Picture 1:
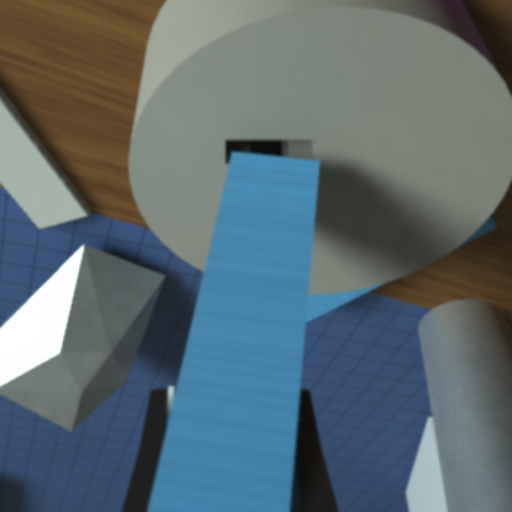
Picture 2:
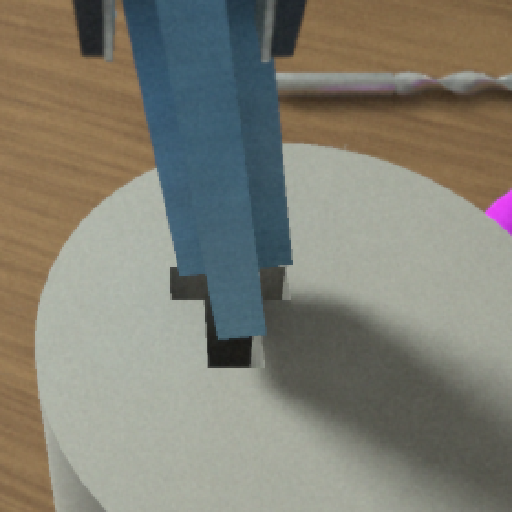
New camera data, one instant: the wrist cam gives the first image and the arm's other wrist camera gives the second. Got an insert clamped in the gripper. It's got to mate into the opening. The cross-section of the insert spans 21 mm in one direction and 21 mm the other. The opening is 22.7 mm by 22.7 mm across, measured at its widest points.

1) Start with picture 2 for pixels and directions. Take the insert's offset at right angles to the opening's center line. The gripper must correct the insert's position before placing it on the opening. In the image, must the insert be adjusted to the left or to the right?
To the left
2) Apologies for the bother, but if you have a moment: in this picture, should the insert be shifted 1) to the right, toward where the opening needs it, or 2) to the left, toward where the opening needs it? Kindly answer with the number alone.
2
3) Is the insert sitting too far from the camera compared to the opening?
Yes
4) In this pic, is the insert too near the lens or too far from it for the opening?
Too far
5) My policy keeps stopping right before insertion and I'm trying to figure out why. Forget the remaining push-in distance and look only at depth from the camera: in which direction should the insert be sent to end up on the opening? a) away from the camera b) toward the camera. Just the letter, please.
b
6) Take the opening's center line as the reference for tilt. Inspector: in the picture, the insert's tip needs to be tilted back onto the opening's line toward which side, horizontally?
Left
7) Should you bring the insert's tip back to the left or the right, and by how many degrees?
The left, 9°
